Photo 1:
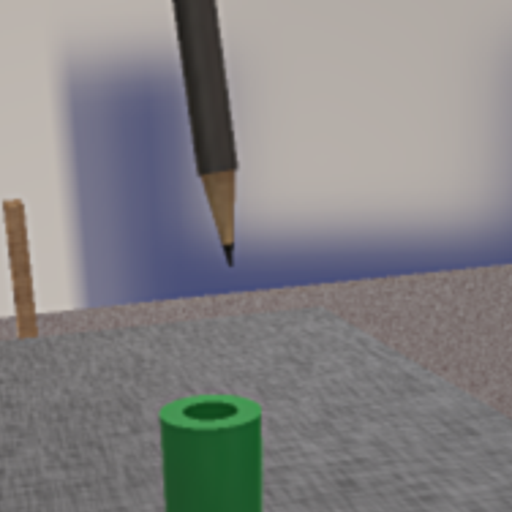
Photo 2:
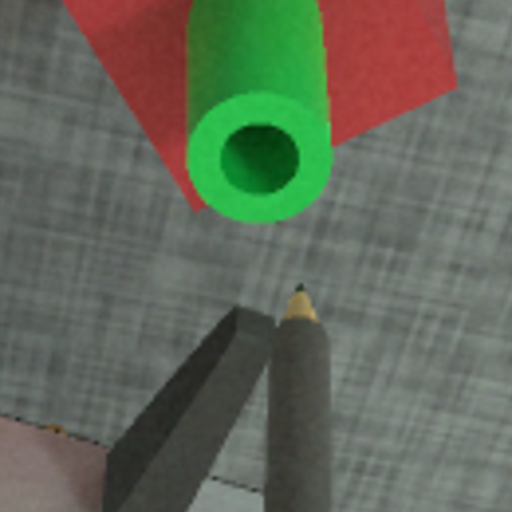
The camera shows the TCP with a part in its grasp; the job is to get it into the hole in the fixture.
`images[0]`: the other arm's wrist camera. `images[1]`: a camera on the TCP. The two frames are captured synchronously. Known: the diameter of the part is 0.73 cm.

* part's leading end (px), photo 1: (230, 266)
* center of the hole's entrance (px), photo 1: (210, 410)
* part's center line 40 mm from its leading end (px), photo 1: (197, 26)
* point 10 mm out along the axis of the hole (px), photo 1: (208, 360)
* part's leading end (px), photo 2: (300, 285)
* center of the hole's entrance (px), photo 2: (259, 159)
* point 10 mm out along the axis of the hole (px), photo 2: (261, 201)
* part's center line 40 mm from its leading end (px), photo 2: (299, 444)
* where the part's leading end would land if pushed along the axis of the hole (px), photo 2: (293, 166)
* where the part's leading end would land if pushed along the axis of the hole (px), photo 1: (233, 407)

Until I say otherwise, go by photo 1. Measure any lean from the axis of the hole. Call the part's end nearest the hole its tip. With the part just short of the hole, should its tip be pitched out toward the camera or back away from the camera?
Back away from the camera

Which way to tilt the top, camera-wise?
Toward the camera.

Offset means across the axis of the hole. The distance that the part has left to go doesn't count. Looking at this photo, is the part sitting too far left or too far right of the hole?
It's sitting too far right.

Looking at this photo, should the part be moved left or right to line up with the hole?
It should be moved left.

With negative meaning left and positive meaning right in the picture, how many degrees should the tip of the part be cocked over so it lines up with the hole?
-6.7°

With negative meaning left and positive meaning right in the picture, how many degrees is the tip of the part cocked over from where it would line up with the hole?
6.7°

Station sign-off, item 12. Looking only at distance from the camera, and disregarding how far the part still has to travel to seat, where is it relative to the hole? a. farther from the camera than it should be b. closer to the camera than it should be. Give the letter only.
a

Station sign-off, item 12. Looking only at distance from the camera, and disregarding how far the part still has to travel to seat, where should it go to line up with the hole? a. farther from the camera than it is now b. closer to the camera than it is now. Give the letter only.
b
